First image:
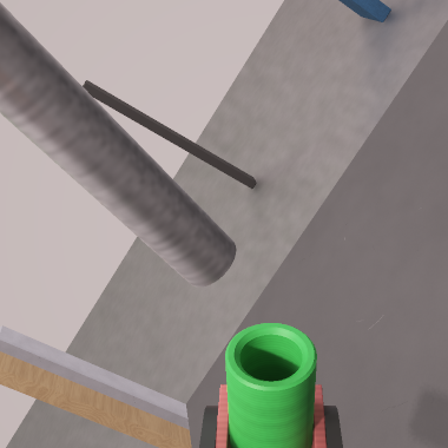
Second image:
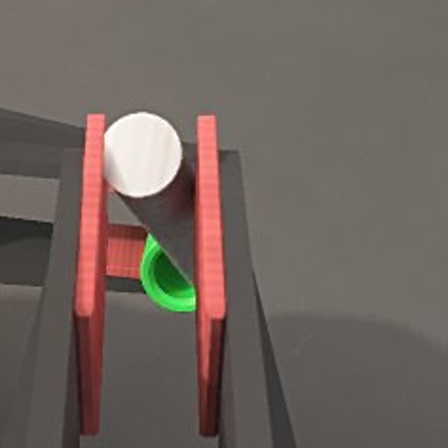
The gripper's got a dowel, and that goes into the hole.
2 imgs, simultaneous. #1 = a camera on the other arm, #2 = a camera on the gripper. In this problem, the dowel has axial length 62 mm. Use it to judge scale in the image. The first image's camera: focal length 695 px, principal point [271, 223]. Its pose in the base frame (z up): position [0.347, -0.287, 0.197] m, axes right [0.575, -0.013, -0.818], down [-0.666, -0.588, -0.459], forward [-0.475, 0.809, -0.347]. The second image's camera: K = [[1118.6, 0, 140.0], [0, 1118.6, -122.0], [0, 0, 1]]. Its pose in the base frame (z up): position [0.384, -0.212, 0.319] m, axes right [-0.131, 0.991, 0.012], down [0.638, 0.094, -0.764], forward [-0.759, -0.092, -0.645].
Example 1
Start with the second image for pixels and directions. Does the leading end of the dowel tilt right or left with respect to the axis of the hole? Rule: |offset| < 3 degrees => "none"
Right
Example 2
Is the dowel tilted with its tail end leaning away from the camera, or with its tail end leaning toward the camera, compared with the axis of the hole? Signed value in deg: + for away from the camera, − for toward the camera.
-32
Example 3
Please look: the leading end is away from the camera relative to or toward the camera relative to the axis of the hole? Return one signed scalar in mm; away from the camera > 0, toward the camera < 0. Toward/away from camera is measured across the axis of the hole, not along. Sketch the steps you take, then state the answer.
The second image: leading end at [210, 264], hole at [181, 274]
The first image: leading end at [211, 261], hole at [271, 353]
Let g be the gap along the axis, d the offset away from the second image's camera, and s the offset to the right in the second image
s ≈ 4.3 mm
In the second image it looks -2.1 mm out along the axis: 0.41 g + 0.91 d - 0.02 s = -2.1
In the first image it looks 12.5 mm out along the axis: 0.69 g - 0.01 d + 0.73 s = 12.5
Solving: g = 13.4 mm, d = -8.3 mm
=> -8.3
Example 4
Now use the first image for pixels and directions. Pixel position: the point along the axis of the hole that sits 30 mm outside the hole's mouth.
[271, 177]
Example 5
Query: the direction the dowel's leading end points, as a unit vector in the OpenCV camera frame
[0.53, 0.59, 0.60]
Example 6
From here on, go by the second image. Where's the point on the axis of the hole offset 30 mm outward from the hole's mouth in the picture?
[167, 370]
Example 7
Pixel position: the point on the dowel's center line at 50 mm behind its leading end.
[158, 183]
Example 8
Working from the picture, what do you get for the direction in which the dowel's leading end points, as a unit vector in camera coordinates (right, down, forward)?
[0.17, 0.47, 0.86]
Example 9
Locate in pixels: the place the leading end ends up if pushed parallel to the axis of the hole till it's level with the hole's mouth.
[213, 228]
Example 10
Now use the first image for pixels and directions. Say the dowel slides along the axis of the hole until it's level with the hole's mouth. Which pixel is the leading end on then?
[215, 331]
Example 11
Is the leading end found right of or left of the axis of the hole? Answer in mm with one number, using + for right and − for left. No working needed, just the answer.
-8.1
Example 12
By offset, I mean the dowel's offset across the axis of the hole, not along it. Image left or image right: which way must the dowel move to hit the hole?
Image right
